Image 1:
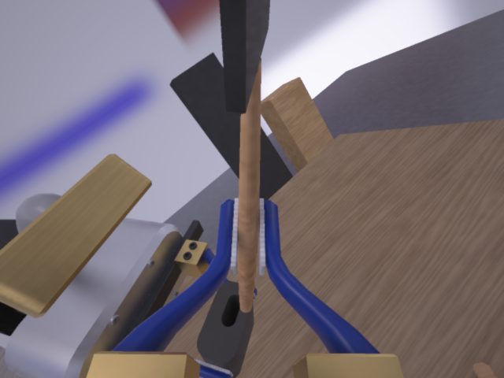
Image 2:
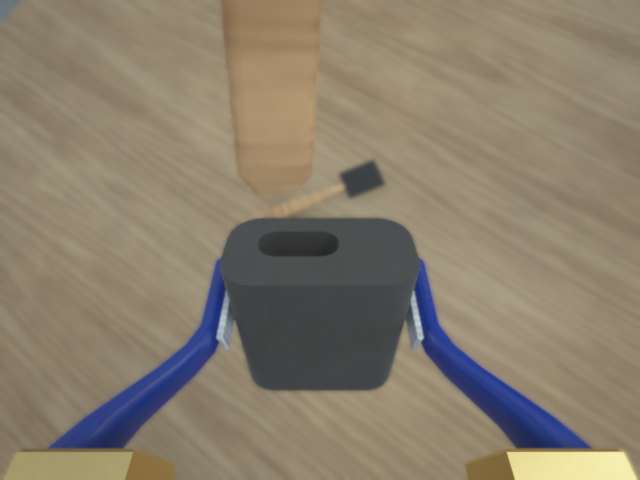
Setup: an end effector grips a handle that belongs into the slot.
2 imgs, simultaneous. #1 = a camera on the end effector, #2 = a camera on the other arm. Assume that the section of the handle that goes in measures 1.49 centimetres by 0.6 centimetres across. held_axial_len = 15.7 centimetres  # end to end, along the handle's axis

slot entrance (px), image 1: x=231, y=310
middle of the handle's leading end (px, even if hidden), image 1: x=247, y=299
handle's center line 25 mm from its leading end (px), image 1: x=247, y=280
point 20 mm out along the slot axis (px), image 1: x=228, y=293
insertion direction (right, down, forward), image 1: [0.02, 0.71, 0.71]
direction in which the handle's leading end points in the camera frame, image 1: [-0.02, 0.65, 0.76]
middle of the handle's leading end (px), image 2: x=275, y=190
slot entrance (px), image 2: x=298, y=243
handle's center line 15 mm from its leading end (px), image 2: x=274, y=115
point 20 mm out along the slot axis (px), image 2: x=293, y=151
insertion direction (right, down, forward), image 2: [0.00, 0.76, 0.65]
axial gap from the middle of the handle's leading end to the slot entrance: 7.9 mm
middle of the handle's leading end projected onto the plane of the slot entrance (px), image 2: x=279, y=221
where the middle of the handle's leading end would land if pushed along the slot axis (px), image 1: x=247, y=305
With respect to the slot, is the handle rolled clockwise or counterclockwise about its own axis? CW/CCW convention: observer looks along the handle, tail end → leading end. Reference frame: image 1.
counterclockwise
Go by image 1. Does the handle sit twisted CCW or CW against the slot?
It sits twisted 10° CCW.
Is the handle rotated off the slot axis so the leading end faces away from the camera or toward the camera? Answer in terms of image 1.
away
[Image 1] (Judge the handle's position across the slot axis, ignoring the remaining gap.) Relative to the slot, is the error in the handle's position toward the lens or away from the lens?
Away from the lens
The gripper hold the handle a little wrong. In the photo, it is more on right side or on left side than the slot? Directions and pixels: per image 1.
Right side
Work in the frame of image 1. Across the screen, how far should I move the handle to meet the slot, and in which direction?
8.6 mm to the left
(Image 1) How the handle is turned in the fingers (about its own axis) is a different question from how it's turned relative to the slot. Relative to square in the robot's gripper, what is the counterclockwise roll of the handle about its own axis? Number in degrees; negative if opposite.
-7
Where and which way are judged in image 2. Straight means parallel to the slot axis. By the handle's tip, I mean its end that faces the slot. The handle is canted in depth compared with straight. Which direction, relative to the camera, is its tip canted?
Toward the camera
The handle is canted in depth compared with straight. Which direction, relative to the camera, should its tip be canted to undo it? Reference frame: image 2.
Away from the camera
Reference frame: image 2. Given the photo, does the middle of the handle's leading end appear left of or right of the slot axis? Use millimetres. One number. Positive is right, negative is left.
-3.7
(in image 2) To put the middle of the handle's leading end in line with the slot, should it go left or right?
right
